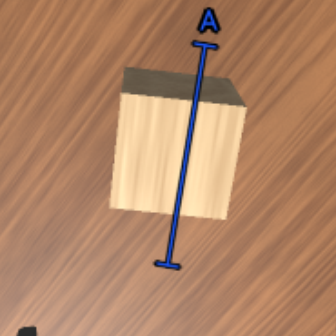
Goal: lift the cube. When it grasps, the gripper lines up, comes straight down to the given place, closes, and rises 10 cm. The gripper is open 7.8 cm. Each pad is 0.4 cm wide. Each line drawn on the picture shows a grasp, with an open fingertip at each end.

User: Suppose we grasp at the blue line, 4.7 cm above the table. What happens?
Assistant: The fingers miss it, and close on air.
